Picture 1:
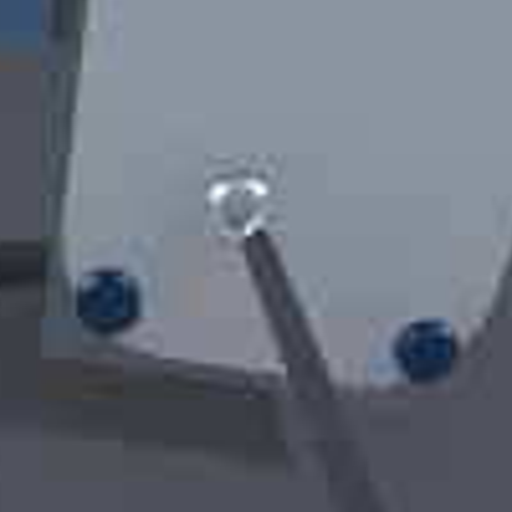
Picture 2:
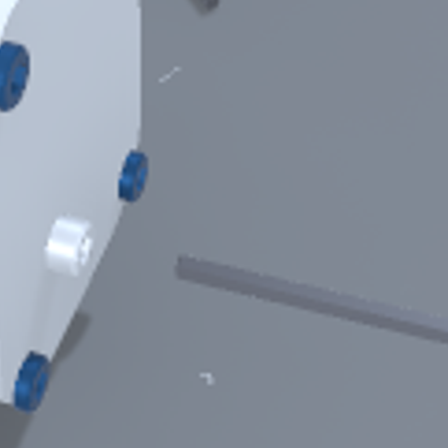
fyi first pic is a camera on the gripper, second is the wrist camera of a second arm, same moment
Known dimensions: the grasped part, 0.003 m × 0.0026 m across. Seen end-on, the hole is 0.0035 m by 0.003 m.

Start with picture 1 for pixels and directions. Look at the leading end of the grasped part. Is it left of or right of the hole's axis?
right
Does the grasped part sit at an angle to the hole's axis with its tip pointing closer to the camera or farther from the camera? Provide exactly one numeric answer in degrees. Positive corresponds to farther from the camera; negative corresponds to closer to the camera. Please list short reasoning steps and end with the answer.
Tip at [257, 244]
30 mm back along its center line: [324, 413]
If it were straight, that would be at [300, 409]
The difference has a component of 10.1 px farther from the camera
At about 13.34 px/mm, that's 10.1 / 13.34 = 0.8 mm
Its rear end leans asin(0.8 / 30) = 2° that way, so its tip points closer to the camera
So: -2
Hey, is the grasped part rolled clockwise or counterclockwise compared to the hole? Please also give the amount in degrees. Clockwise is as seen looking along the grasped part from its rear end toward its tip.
Unclear from this view: probably between 11° clockwise and 27° counterclockwise. A closer look or another angle would help.
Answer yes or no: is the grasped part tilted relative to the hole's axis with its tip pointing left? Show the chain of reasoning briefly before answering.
Tip at [257, 244]
30 mm back along its center line: [324, 413]
If it were straight, that would be at [300, 409]
The difference has a component of 22.5 px right
At about 15.3 px/mm, that's 22.5 / 15.3 = 1.5 mm
Its rear end leans asin(1.5 / 30) = 3° that way, so its tip points left
So: yes
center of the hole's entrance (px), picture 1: [239, 214]
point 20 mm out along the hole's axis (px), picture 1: [260, 298]
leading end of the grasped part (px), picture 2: [178, 266]
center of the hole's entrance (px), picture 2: [85, 249]
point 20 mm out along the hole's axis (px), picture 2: [252, 298]
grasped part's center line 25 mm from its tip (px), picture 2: [400, 319]
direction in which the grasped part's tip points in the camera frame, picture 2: [-0.95, -0.17, 0.27]
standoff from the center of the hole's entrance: 11.1 mm
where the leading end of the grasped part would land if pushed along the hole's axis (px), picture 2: [86, 239]
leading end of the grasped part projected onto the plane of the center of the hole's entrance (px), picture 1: [246, 201]
